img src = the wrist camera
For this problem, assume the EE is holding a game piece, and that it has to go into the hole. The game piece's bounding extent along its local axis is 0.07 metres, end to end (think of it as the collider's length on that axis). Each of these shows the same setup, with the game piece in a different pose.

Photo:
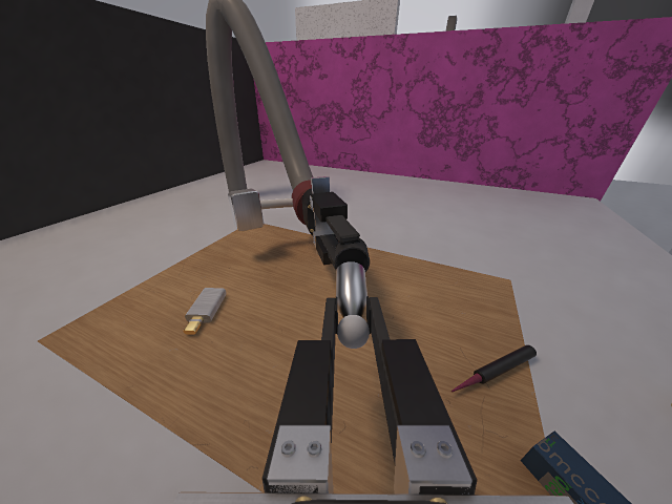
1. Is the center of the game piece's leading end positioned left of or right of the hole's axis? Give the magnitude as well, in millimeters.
left, 2.2 mm
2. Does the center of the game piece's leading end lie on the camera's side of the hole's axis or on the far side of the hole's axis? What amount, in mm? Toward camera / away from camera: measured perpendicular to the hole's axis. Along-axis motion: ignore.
far side, 1.0 mm
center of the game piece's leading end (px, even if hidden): [350, 272]
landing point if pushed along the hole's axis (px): [349, 264]
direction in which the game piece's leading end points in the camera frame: [0.01, -0.65, 0.76]

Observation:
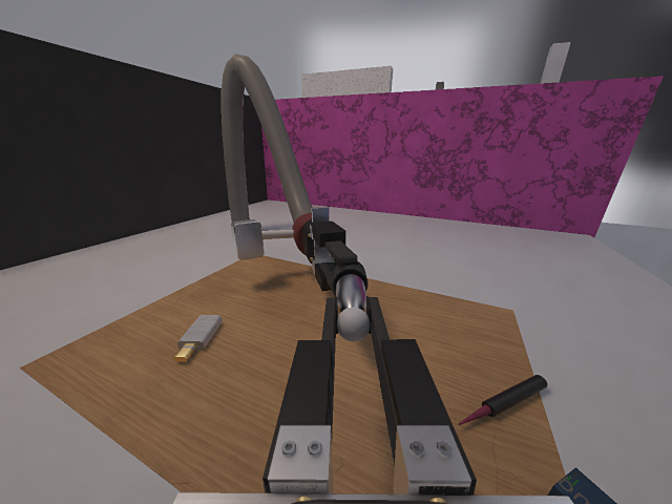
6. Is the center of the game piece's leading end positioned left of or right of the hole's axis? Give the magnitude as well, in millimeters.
0.0 mm
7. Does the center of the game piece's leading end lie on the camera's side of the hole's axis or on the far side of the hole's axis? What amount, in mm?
0.0 mm
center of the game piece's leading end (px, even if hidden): [350, 287]
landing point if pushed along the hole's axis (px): [350, 284]
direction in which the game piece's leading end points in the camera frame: [0.03, -0.31, 0.95]

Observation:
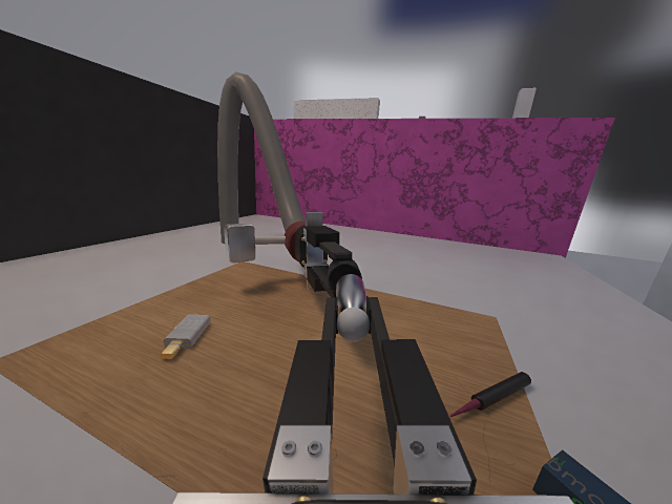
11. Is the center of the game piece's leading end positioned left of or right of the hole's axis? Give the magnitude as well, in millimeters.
right, 3.5 mm
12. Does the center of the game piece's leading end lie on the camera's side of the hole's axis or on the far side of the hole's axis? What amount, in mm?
far side, 3.5 mm
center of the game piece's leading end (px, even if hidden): [350, 287]
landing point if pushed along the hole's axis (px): [349, 282]
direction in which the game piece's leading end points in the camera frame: [0.03, -0.31, 0.95]

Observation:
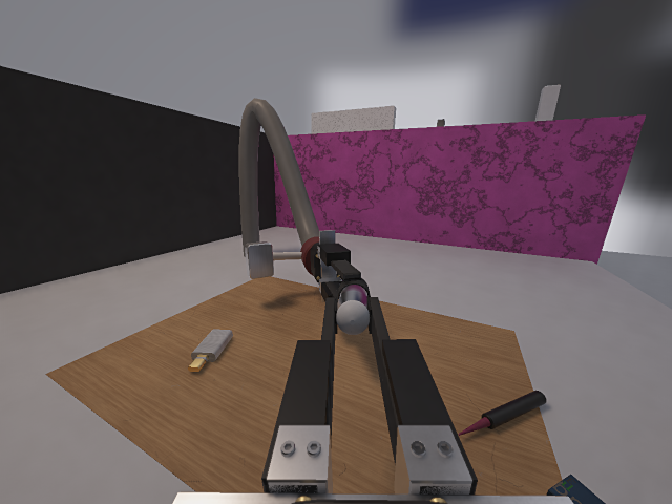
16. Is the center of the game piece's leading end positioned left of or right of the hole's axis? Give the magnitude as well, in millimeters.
left, 0.2 mm
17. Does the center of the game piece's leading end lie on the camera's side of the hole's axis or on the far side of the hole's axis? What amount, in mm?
camera's side, 9.1 mm
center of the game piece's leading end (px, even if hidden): [353, 298]
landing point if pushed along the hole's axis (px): [353, 290]
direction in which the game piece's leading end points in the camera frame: [0.09, -0.05, 0.99]
